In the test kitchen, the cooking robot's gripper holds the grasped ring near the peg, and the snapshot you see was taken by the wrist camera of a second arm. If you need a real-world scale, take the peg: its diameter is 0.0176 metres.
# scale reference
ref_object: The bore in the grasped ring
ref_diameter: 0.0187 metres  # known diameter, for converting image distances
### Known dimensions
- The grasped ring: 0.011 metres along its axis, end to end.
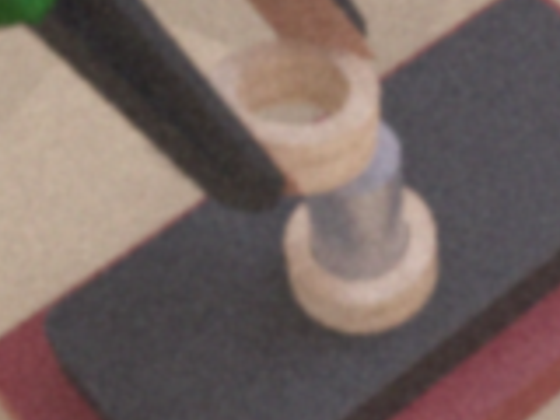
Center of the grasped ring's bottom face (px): (292, 140)
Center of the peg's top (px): (348, 155)
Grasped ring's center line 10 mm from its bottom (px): (293, 92)
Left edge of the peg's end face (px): (298, 163)
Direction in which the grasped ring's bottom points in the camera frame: [-0.08, 0.80, 0.59]
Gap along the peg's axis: 13 mm
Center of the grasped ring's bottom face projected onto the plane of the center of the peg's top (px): (300, 184)
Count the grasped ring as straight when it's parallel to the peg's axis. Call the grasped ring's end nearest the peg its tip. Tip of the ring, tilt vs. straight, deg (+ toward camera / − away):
14°
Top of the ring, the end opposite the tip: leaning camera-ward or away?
Away
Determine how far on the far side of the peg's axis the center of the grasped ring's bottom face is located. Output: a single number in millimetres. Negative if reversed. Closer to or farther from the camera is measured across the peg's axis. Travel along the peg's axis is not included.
-4
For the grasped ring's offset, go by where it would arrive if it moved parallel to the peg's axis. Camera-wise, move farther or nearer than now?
Farther
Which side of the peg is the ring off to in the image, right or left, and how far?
Left, 9 mm
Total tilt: 16°
